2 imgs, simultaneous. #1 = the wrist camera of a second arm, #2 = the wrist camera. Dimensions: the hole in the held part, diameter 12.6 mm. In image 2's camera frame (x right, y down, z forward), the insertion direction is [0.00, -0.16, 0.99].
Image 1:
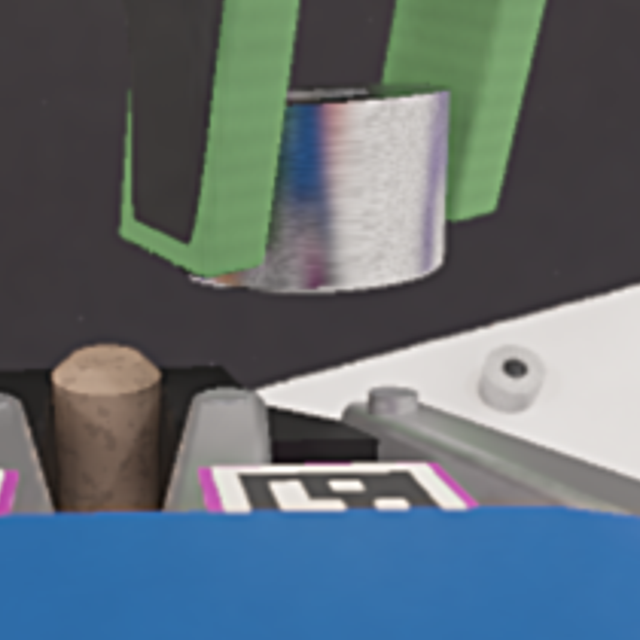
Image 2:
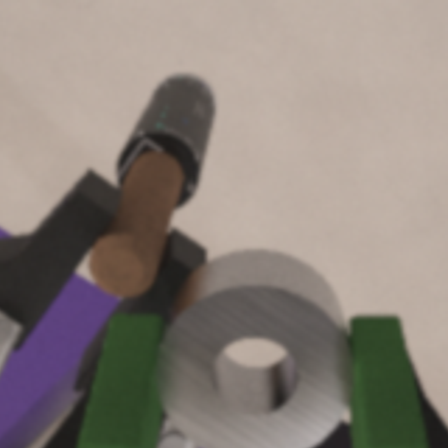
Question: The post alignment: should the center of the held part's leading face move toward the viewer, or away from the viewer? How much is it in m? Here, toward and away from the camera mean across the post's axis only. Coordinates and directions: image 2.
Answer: toward, 0.0026 m
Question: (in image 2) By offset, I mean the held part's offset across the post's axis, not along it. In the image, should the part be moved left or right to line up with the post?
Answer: Left
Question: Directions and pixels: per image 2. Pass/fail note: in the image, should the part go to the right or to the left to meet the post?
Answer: To the left
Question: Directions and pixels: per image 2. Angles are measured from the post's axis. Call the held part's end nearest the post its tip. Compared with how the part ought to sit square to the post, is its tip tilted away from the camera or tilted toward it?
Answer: Away from the camera
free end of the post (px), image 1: (105, 357)
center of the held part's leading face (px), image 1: (307, 261)
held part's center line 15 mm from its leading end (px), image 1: (308, 125)
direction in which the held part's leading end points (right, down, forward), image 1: [0.06, 0.94, 0.34]
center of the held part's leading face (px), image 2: (256, 332)
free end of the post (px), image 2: (120, 270)
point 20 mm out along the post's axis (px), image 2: (102, 319)
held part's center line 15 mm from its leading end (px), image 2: (255, 369)
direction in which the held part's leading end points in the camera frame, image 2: [0.00, -0.09, 1.00]
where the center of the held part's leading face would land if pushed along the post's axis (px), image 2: (257, 311)
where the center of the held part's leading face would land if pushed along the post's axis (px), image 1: (303, 331)
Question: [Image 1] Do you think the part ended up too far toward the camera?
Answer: No
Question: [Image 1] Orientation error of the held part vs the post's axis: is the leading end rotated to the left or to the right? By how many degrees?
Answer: right, 2.6 degrees
